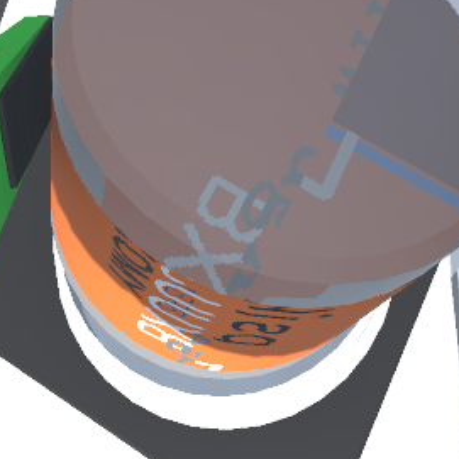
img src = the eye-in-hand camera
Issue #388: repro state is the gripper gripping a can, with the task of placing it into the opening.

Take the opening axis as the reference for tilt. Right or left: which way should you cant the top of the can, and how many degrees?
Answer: Left, 14 degrees
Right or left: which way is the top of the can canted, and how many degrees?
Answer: Right, 14 degrees
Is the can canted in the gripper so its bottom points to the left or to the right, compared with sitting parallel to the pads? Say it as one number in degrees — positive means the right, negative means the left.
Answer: -14
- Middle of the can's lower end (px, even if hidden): (218, 199)
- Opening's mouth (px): (221, 215)
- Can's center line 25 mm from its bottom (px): (247, 140)
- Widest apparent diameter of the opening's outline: 327 px
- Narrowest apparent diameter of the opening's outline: 319 px
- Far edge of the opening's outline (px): (196, 75)
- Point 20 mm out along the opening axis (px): (213, 173)
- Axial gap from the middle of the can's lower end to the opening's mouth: 8.4 mm
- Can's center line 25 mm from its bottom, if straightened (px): (207, 139)
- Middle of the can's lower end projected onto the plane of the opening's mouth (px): (221, 215)
